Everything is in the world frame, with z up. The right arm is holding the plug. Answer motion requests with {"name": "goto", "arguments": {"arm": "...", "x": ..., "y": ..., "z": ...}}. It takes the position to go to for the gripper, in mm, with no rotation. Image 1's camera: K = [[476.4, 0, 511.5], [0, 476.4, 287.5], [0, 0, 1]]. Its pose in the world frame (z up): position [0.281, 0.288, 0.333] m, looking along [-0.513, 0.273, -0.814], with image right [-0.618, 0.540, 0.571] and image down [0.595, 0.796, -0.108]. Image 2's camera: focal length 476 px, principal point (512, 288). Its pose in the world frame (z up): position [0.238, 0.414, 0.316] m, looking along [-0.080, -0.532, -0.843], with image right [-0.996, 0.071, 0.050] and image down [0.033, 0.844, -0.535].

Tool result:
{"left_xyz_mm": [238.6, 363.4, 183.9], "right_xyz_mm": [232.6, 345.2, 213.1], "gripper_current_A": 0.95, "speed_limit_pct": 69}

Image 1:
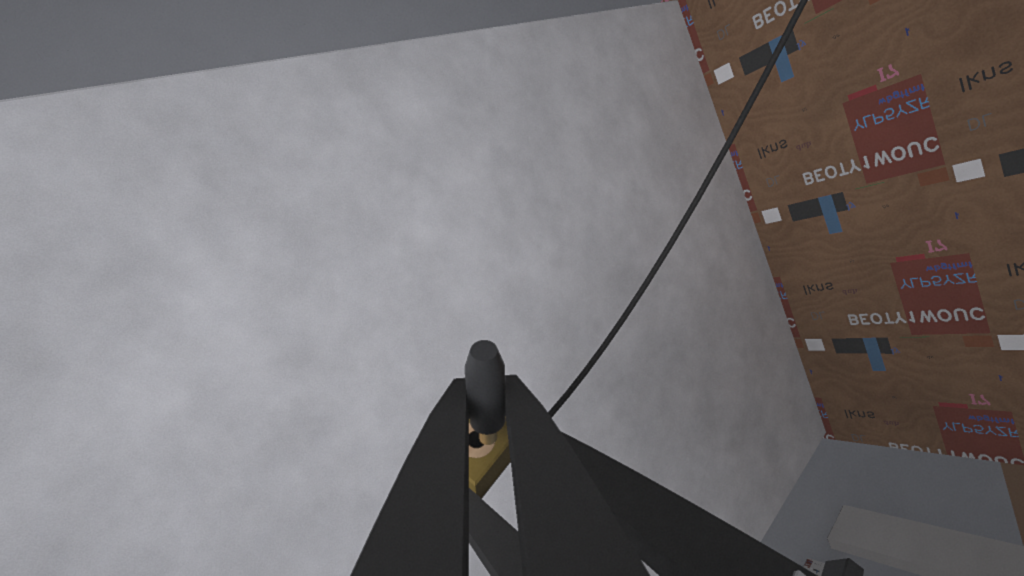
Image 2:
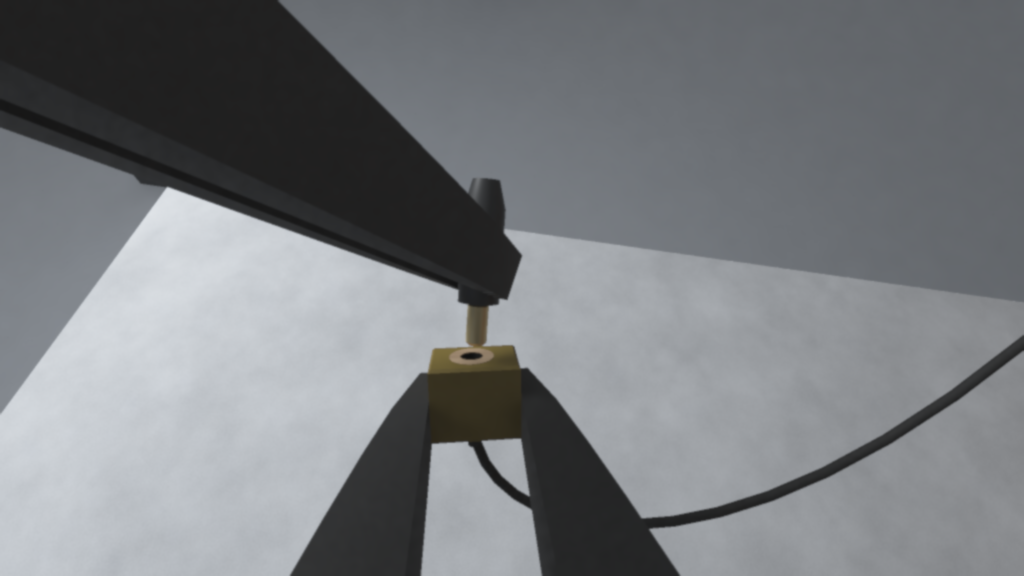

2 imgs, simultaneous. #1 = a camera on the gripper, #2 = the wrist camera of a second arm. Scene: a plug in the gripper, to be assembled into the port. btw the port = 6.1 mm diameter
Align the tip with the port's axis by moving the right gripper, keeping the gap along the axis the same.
{"name": "goto", "arguments": {"arm": "right", "x": 233.8, "y": 342.4, "z": 210.3}}
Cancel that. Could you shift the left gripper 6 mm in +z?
{"name": "goto", "arguments": {"arm": "left", "x": 238.6, "y": 363.4, "z": 189.9}}
